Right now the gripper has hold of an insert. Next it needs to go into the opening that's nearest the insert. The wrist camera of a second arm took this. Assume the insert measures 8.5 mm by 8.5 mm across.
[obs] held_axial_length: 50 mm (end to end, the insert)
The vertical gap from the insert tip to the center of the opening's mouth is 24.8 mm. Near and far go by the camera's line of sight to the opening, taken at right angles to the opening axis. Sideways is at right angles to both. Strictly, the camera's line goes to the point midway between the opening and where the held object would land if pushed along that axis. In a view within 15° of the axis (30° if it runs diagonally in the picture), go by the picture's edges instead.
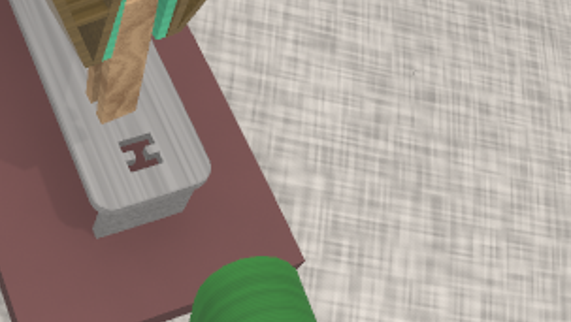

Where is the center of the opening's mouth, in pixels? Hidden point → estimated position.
[140, 152]

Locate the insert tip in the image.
[110, 103]

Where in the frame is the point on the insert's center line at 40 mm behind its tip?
[124, 10]

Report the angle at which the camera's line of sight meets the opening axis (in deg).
29.1 degrees

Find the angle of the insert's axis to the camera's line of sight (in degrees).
26.1 degrees

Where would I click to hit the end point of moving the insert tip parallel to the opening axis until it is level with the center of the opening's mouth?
[96, 152]

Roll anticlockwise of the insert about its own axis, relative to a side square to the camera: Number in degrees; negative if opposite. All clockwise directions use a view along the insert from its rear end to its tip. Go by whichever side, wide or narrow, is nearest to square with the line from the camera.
32.7

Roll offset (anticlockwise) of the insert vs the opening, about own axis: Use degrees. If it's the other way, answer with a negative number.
3.7

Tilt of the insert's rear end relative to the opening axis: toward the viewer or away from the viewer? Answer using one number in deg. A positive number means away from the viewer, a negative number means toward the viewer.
-5.7

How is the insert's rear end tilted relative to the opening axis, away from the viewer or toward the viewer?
toward

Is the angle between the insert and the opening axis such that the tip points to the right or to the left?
right

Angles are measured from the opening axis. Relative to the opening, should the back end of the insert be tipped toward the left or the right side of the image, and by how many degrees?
Toward the right side, 2.9 degrees
